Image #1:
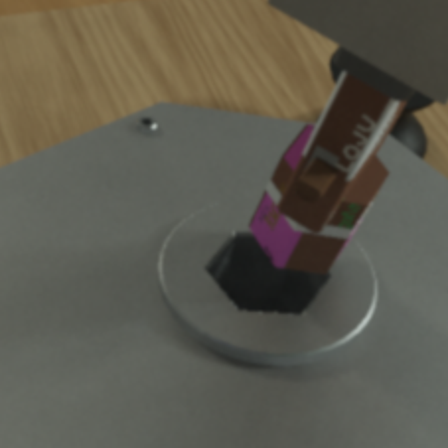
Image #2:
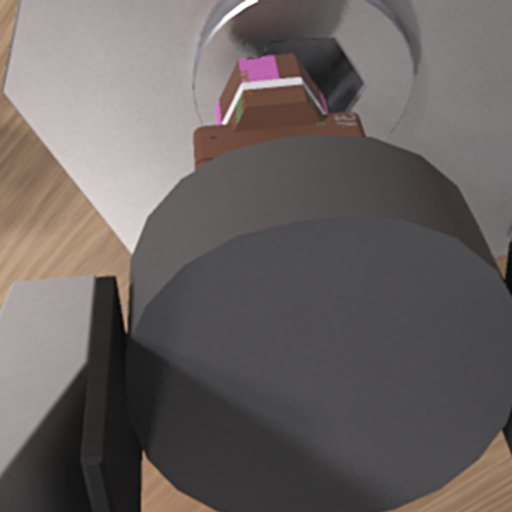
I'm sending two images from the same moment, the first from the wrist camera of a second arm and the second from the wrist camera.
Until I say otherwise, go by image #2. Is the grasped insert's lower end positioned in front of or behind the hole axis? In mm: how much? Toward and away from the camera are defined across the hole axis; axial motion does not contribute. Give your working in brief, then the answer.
Image #2: tip at (269, 99), hole at (303, 89)
Image #1: tip at (297, 236), hole at (267, 271)
Let g be the gap along the axis, d the offset away from image #2's camera, and s the offset to the right in image #2
s ≈ -6.0 mm
In image #2 it looks 0.8 mm out along the axis: 0.58 g + 0.82 d + 0.02 s = 0.8
In image #1 it looks 3.7 mm across the axis (right is positive): -0.97 d - 0.24 s = 3.7
Solving: g = 4.9 mm, d = -2.3 mm
=> 2.3 mm in front
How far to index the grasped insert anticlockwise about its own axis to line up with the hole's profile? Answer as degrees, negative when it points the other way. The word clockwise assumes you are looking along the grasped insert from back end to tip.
-1
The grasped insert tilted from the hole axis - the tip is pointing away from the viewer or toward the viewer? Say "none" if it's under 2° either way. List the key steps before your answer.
If it were straight, the grasped insert would be seen about 35° from end-on
It's seen about 24° from end-on
Its back end leans 35 - 24 = 11° toward the viewer, so its tip points away from the viewer
=> away
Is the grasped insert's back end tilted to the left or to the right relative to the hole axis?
right
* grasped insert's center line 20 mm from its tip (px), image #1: (337, 161)
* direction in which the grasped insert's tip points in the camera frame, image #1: [-0.18, 0.58, 0.79]
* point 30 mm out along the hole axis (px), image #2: (319, 204)
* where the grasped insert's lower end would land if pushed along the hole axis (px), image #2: (267, 82)
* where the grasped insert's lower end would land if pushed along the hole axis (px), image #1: (292, 255)
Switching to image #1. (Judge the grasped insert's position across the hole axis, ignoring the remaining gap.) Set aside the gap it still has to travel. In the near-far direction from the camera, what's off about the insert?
It's too far from the camera.
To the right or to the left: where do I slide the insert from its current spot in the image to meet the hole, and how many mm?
To the left, 3.6 mm
